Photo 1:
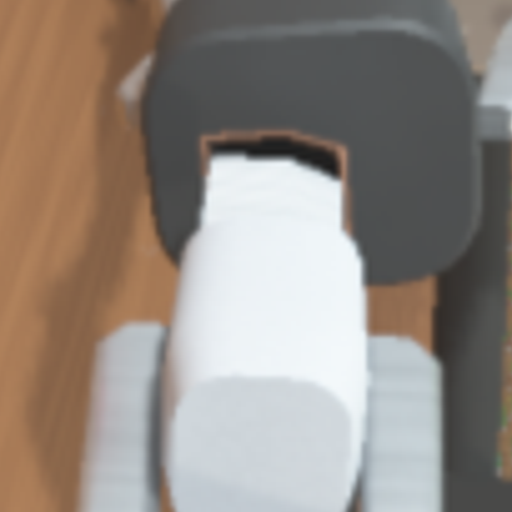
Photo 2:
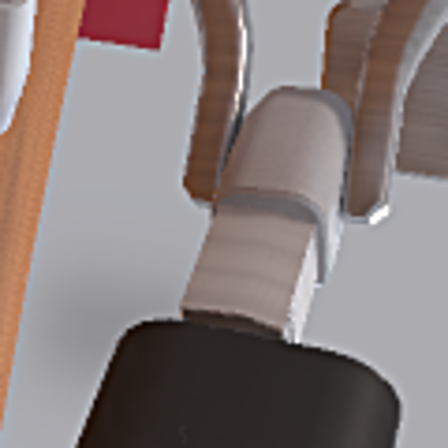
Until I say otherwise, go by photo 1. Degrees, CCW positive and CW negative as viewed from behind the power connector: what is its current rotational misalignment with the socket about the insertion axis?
-7°
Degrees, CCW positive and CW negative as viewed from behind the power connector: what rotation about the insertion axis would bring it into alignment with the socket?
7°
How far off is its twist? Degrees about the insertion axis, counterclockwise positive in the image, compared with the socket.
-7
